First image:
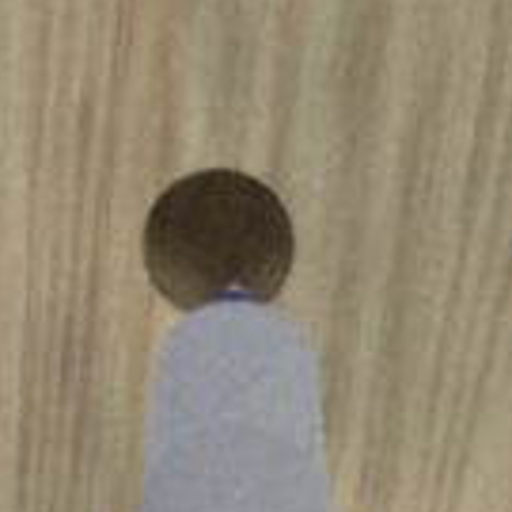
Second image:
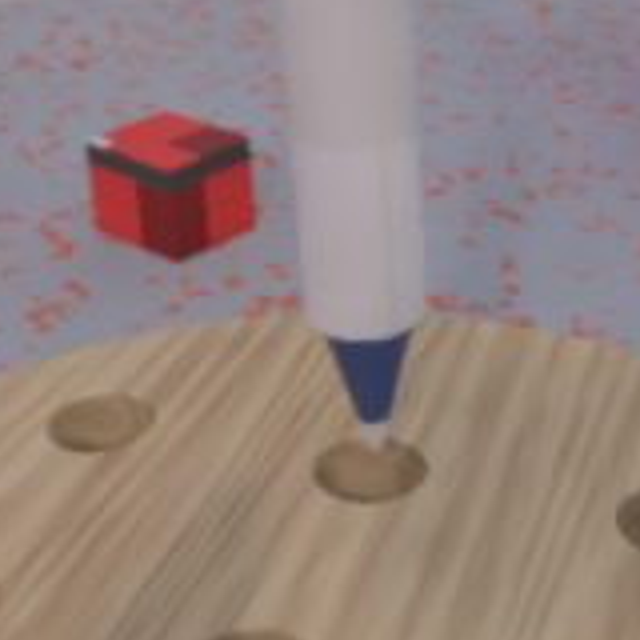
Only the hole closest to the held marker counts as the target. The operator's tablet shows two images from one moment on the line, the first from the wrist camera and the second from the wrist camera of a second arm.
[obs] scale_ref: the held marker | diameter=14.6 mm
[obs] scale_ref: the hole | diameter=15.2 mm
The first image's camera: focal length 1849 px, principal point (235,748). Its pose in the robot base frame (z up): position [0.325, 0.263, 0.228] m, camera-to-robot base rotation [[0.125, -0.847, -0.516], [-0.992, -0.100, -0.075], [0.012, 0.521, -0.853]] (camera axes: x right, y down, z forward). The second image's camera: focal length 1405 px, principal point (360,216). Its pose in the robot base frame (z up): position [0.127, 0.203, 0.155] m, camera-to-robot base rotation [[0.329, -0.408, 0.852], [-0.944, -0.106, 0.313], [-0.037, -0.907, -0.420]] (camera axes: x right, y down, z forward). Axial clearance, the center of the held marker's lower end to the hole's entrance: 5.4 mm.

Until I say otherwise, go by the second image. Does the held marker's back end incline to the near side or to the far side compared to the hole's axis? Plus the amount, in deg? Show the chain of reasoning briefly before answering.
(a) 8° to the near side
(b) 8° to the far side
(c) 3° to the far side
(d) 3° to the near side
Leading end at (376,447)
50 mm back along its center line: (351,88)
If it were straight, that would be at (362,79)
The difference has a component of 8.3 px to the near side
At about 2.96 px/mm, that's 8.3 / 2.96 = 2.8 mm
Its back end leans asin(2.8 / 50) = 3° that way, so its leading end points to the far side
Answer: d

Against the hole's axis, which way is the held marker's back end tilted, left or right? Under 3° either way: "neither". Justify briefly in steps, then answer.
Leading end at (376,447)
50 mm back along its center line: (351,88)
If it were straight, that would be at (362,79)
The difference has a component of 11.2 px left
At about 8.85 px/mm, that's 11.2 / 8.85 = 1.3 mm
Its back end leans asin(1.3 / 50) = 1° that way, so its leading end points right
Answer: neither

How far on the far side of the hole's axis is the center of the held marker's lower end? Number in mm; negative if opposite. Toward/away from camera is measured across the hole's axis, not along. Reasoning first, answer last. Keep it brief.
The second image: leading end at (376,447), hole at (370,468)
The first image: leading end at (235,291), hole at (218,246)
Let g be the gap along the axis, d the offset away from the second image's camera, and s the offset to the right in the second image
s ≈ 0.9 mm
In the second image it looks 2.7 mm out along the axis: 0.82 g + 0.57 d = 2.7
In the first image it looks 4.2 mm out along the axis: 0.28 g - 0.94 d - 0.2 s = 4.2
Solving: g = 5.4 mm, d = -3.0 mm
Answer: -3.0

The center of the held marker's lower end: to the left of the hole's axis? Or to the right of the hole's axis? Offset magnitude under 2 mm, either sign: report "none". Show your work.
Leading end at (376,447), hole at (370,468)
Gap along the axis ≈ 5.4 mm
Pushed straight in, it lands at (377,482)
Its miss has a component of 6.9 px right
Scale that way ≈ 7.61 px/mm
Offset = 6.9 / 7.61 = 0.9 mm
Answer: none
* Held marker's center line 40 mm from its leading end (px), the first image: (235,479)
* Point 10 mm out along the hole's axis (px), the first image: (219,277)
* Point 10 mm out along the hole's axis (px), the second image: (367,404)
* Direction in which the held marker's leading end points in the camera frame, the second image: [0.06, 0.88, 0.47]
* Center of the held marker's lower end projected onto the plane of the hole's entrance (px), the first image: (234,274)

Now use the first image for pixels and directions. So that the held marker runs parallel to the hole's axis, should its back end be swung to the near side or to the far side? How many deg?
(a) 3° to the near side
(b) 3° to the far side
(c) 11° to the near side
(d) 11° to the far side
a

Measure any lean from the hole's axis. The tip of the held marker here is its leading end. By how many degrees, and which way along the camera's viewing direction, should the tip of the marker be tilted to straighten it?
3° away from the camera

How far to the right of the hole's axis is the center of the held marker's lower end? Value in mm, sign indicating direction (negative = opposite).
1.5

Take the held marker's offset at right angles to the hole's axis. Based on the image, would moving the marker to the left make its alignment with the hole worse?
No
